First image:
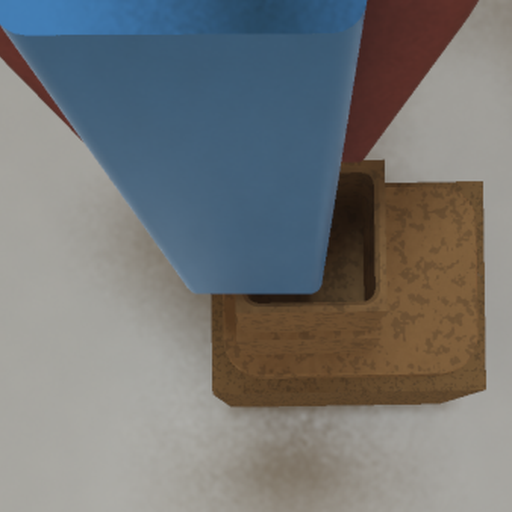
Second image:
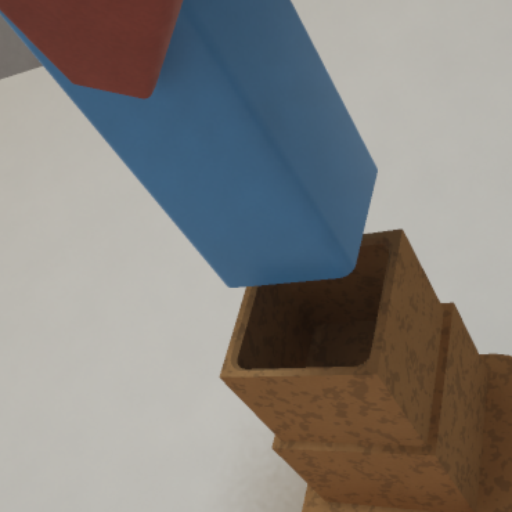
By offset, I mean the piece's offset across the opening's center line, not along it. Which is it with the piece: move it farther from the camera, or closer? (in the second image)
Move it closer to the camera, 10 mm.
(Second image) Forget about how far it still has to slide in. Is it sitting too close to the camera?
No
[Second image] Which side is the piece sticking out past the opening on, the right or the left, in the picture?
right
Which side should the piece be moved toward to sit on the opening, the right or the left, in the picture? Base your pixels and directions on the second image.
left
